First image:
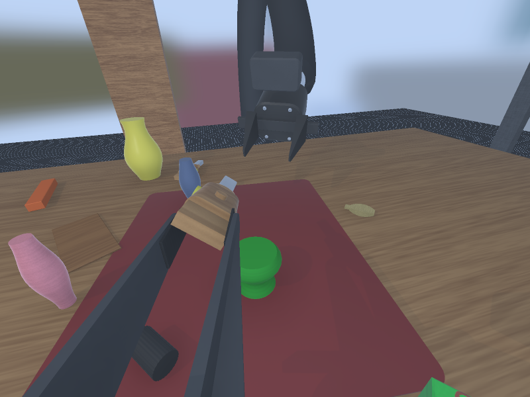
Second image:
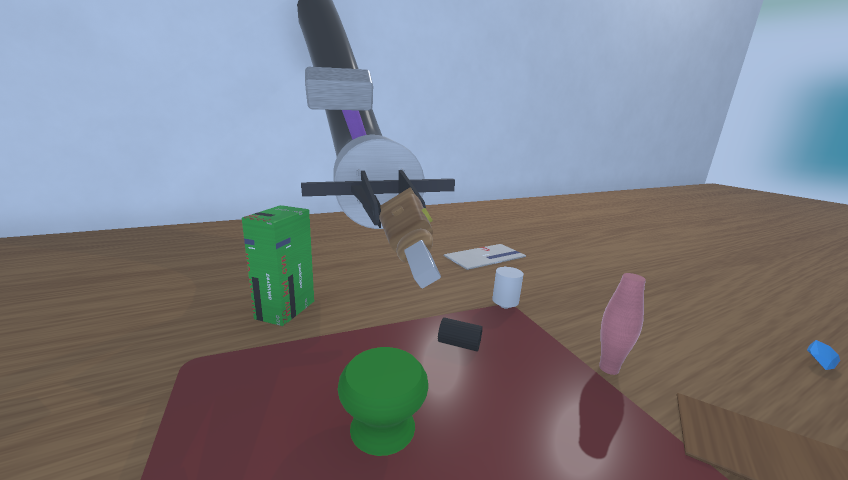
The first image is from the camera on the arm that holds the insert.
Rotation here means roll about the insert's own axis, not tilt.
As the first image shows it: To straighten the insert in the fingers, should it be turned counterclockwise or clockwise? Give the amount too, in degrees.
32° counterclockwise
